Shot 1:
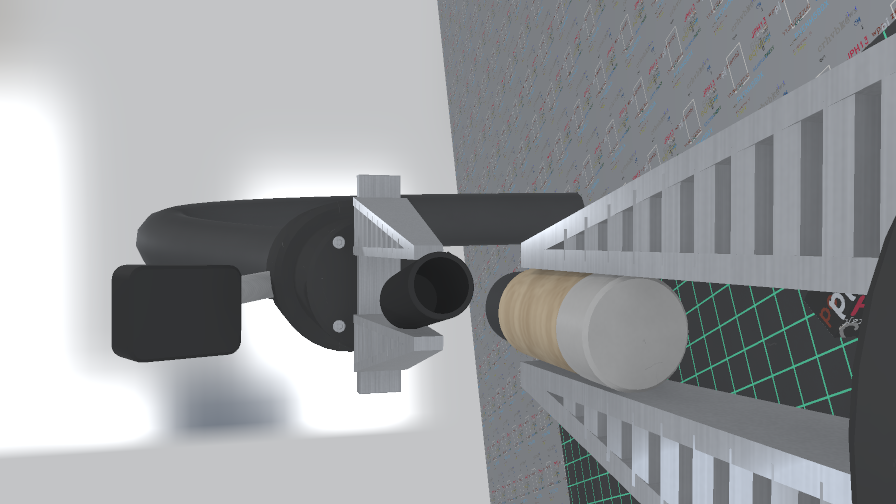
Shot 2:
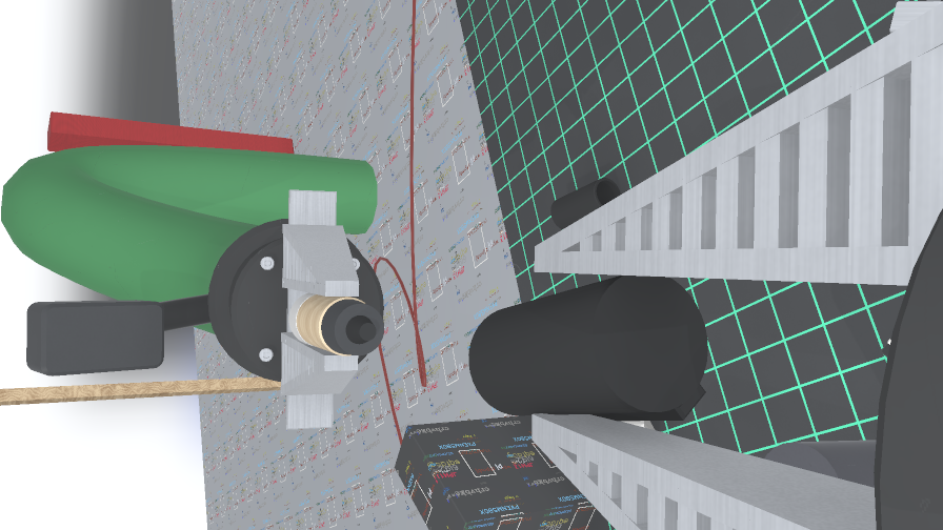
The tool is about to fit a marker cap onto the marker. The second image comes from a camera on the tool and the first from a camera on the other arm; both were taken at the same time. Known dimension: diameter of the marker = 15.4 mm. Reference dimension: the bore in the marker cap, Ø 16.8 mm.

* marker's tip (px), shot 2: (367, 331)
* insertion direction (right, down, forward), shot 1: [0.28, 0.02, -0.96]
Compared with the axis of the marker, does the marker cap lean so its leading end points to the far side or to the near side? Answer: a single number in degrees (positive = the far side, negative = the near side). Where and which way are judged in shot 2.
3
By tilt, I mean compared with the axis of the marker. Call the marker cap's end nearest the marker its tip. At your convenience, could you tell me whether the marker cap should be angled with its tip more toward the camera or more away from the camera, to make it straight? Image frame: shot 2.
Toward
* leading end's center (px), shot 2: (516, 360)
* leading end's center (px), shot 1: (441, 285)
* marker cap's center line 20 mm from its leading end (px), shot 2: (574, 352)
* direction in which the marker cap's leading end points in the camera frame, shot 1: [0.29, -0.17, -0.94]
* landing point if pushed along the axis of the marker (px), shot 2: (389, 330)
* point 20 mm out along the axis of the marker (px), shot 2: (395, 338)
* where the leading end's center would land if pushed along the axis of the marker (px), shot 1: (532, 304)
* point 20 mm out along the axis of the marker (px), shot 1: (475, 297)
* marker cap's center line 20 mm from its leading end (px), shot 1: (424, 293)
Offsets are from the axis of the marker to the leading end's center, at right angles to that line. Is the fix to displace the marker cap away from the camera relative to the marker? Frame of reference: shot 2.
No
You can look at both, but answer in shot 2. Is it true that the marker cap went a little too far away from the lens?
Yes
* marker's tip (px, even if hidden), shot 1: (506, 304)
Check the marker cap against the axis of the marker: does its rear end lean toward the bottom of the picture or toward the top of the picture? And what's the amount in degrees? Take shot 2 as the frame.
10° up
